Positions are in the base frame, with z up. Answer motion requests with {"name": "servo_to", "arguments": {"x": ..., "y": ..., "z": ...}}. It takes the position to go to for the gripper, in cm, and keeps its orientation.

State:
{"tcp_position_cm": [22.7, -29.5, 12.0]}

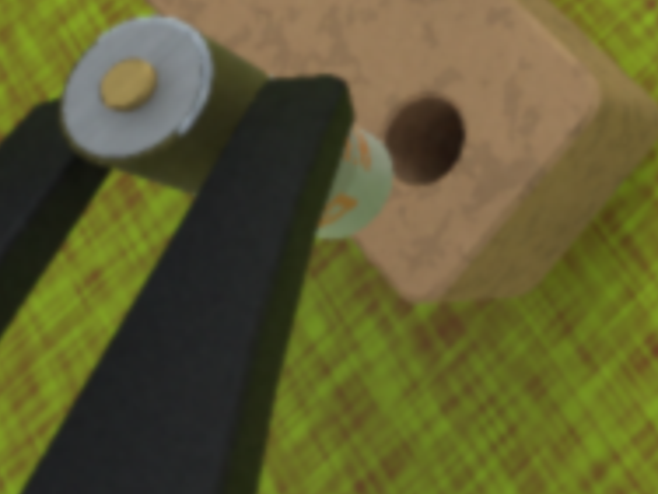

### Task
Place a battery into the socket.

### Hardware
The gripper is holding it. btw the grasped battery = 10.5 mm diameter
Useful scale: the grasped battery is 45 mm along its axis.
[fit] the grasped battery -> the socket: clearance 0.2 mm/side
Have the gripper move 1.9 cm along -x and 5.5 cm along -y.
{"name": "servo_to", "arguments": {"x": 20.8, "y": -35.0, "z": 12.0}}
